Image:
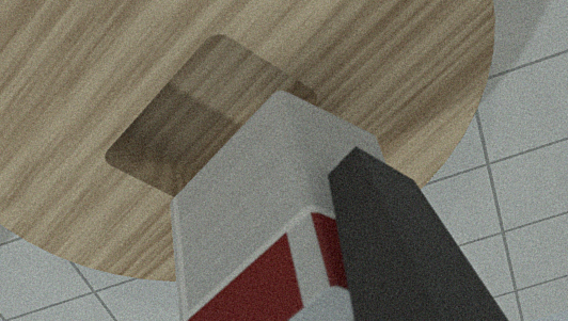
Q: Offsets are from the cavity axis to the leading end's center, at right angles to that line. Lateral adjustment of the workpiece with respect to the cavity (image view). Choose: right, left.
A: Left

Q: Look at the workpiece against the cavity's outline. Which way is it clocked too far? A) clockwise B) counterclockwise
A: B

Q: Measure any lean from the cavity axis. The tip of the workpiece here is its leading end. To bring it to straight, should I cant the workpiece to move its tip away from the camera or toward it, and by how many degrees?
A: Tip away from the camera, 5°

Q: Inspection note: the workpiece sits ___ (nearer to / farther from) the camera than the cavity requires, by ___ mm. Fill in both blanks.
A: Farther from, 5 mm

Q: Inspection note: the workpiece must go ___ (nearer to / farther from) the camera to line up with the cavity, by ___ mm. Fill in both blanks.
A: Nearer to, 5 mm
